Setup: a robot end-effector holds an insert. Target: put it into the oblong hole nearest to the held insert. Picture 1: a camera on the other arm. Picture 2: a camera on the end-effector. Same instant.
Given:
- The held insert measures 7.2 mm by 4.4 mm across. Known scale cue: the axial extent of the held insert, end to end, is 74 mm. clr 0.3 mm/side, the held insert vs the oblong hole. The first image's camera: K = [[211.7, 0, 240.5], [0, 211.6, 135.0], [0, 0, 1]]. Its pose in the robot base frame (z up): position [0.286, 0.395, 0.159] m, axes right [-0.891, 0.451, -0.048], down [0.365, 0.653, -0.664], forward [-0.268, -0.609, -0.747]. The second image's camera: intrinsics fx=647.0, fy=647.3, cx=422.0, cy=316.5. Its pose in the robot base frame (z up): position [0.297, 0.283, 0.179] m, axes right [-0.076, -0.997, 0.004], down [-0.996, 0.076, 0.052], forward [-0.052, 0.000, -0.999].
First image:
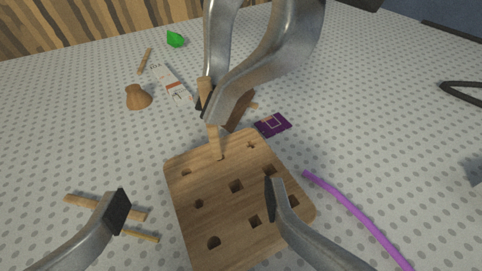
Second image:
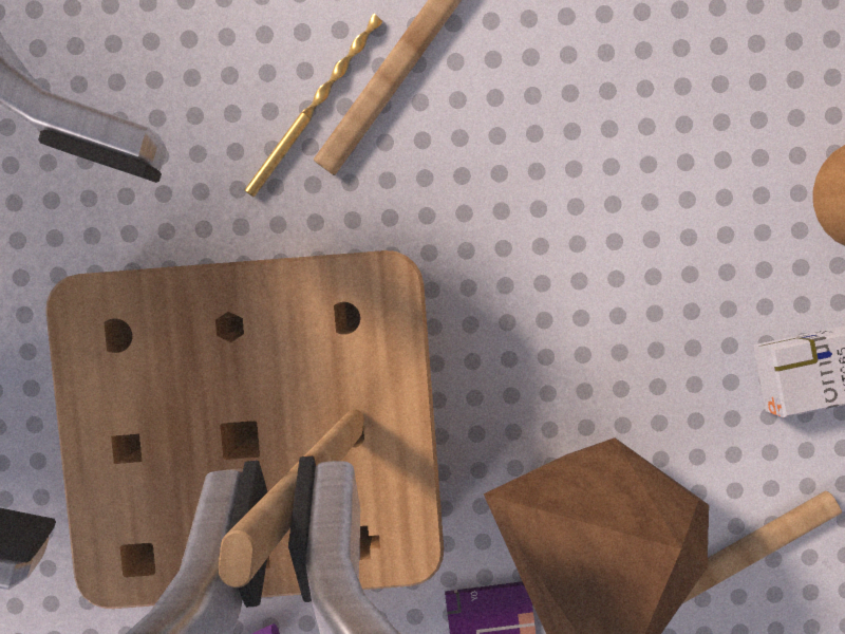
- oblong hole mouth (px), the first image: (220, 157)
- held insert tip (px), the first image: (217, 157)
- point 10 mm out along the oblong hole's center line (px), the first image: (218, 149)
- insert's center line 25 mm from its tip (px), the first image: (214, 138)
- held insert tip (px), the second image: (354, 424)
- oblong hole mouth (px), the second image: (353, 431)
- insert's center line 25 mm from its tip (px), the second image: (329, 452)
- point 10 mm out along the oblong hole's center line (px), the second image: (348, 441)
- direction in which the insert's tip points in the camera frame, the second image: [0.09, -0.06, 0.99]
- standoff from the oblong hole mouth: 1 mm
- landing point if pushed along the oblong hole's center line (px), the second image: (354, 423)
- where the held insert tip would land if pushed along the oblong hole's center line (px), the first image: (217, 158)

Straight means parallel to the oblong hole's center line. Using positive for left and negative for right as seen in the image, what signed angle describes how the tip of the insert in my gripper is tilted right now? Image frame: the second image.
-5°

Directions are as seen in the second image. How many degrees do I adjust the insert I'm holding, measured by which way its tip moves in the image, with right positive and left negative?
-5°

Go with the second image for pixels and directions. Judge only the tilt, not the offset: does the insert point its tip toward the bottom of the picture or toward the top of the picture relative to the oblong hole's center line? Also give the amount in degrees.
0 degrees

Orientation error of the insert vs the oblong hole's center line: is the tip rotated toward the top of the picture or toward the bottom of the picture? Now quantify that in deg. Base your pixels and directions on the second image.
0 degrees

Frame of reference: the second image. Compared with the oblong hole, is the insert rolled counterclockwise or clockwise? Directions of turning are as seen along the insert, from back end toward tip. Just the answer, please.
clockwise

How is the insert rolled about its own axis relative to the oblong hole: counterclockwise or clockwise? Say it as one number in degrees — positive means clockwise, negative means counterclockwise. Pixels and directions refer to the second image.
12

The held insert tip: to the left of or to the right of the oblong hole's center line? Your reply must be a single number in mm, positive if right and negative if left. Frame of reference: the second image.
0

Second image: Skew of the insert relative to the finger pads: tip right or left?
right

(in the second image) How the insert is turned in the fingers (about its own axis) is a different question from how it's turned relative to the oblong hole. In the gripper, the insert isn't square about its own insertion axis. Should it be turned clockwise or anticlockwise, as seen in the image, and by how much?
anticlockwise, 12°

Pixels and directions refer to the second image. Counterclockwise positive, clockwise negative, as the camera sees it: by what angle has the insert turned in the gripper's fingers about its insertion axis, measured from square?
-12°

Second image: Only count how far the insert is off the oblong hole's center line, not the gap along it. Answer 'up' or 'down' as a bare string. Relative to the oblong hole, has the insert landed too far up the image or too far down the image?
up

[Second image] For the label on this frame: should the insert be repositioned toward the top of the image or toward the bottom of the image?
Bottom

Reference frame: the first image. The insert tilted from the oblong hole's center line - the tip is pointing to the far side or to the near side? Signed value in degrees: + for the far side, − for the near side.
5

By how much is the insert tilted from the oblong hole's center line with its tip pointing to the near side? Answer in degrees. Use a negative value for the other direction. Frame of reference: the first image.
-5
